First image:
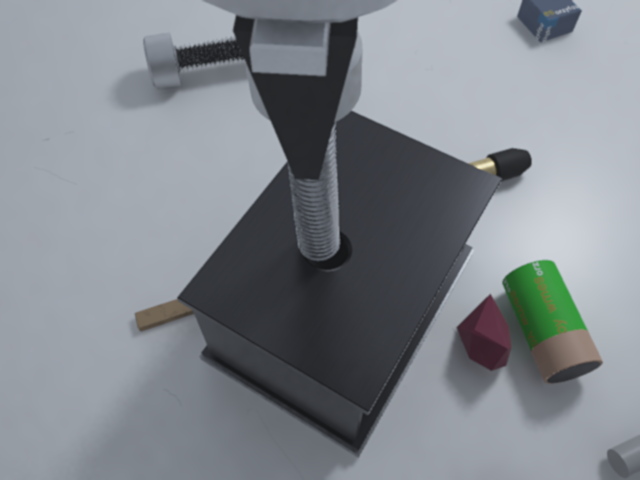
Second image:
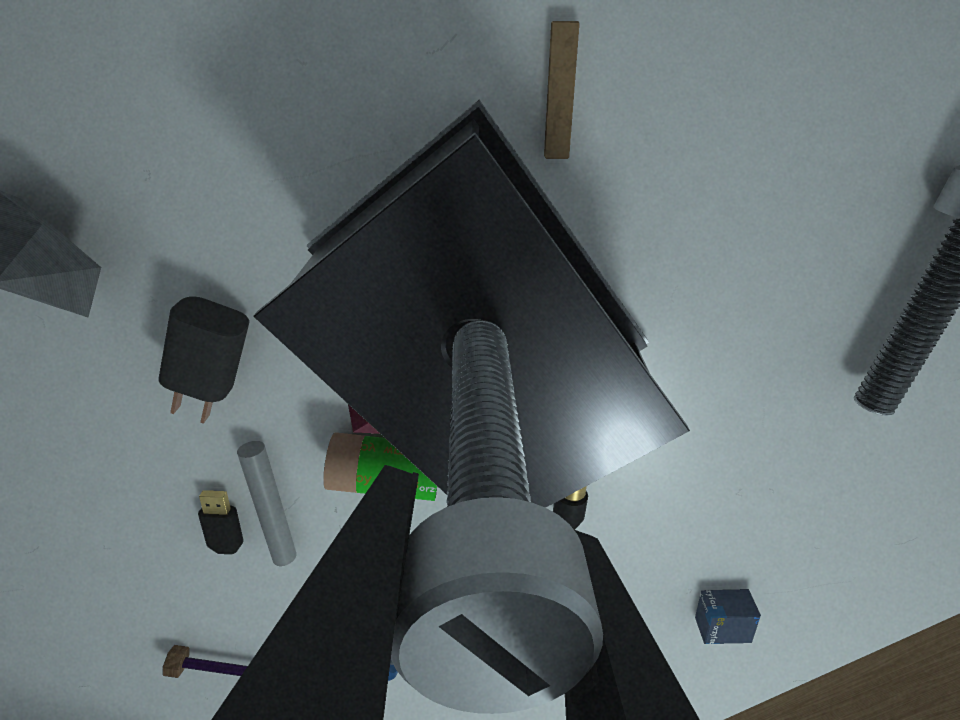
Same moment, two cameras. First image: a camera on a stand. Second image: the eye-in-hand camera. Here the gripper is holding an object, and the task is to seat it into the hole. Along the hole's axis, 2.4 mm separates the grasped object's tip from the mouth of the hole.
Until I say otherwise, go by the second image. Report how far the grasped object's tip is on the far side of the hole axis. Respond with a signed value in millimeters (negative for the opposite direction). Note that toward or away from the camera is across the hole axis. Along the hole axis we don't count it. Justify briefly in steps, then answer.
The second image: tip at (480, 343), hole at (473, 347)
The first image: tip at (318, 244), hole at (327, 249)
Let g be the gap along the axis, d the offset away from the second image's camera, and s the offset to the right in the second image
s ≈ 1.9 mm
In the second image it looks -1.4 mm out along the axis: 0.49 g + 0.87 d - 0.01 s = -1.4
In the first image it looks -3.4 mm across the axis (right is positive): 0.94 d - 0.35 s = -3.4
Solving: g = 2.3 mm, d = -2.9 mm
Answer: -2.9
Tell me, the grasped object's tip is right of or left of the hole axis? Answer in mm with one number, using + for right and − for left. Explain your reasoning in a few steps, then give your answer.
Tip at (480, 343), hole at (473, 347)
Gap along the axis ≈ 2.4 mm
Pushed straight in, it lands at (480, 339)
Its miss has a component of 6.4 px right
Scale that way ≈ 3.38 px/mm
Offset = 6.4 / 3.38 = 1.9 mm
Answer: +1.9
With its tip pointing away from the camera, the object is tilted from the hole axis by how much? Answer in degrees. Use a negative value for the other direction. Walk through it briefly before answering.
If it were straight, the object would be seen about 29° from end-on
It's seen about 27° from end-on
Its back end leans 29 - 27 = 2° towards the camera, so its tip points away from the camera
Answer: +2
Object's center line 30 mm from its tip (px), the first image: (315, 197)
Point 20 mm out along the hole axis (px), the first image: (328, 221)
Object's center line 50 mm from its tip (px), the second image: (485, 450)
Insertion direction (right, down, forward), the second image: [0.00, -0.51, 0.86]
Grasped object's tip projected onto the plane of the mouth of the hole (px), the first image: (318, 247)
